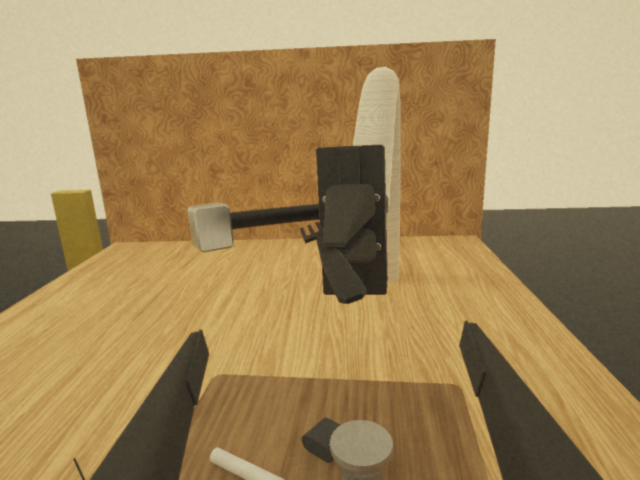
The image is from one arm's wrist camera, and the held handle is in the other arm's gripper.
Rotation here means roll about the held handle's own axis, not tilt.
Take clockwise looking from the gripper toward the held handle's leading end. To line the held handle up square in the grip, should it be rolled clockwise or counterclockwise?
Counterclockwise
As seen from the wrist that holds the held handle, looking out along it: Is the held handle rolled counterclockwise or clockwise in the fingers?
Clockwise
